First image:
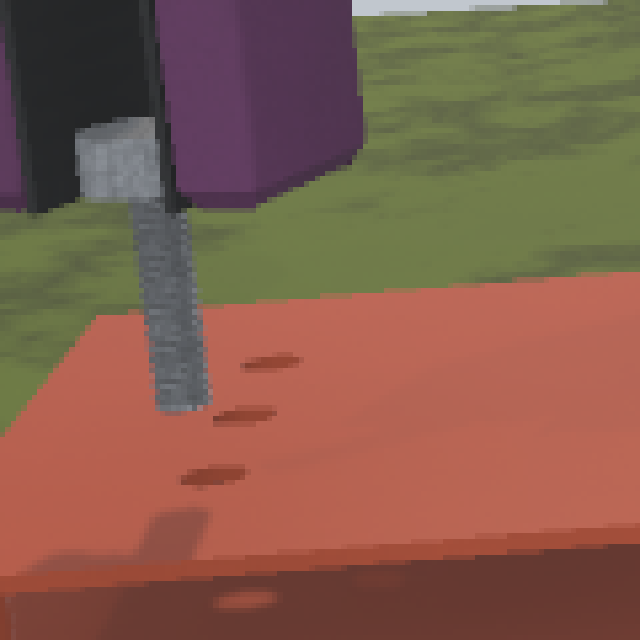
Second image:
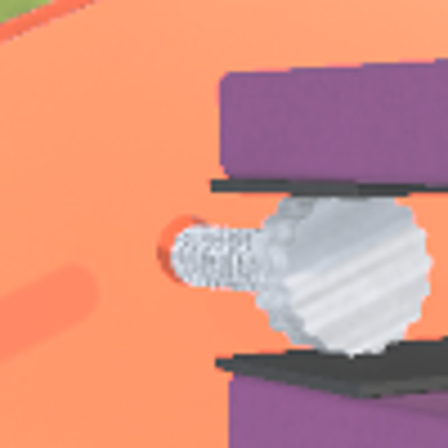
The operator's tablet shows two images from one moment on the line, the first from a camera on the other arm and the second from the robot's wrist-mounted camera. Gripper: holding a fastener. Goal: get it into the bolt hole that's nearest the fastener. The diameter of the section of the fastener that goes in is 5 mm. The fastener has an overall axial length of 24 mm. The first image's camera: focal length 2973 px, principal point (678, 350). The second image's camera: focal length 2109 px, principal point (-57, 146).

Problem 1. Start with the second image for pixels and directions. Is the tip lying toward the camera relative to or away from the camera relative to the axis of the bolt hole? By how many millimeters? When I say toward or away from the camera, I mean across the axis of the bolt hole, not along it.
Toward, 3.1 mm
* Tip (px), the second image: (196, 255)
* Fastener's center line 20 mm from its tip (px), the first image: (153, 170)
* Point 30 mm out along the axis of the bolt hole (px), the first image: (170, 129)
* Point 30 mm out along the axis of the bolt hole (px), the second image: (392, 270)
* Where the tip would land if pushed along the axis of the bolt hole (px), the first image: (194, 487)
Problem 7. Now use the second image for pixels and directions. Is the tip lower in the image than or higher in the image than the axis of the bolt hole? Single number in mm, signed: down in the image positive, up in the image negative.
+0.3
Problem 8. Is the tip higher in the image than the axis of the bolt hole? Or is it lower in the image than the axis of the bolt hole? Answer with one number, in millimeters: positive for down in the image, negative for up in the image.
+0.3
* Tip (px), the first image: (184, 405)
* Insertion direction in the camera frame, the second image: [-0.37, 0.00, 0.93]
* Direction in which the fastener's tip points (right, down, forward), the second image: [-0.37, 0.00, 0.93]
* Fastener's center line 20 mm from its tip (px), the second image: (332, 268)
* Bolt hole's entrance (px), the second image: (188, 250)
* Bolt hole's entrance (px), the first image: (214, 476)
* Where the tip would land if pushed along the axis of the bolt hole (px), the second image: (155, 251)
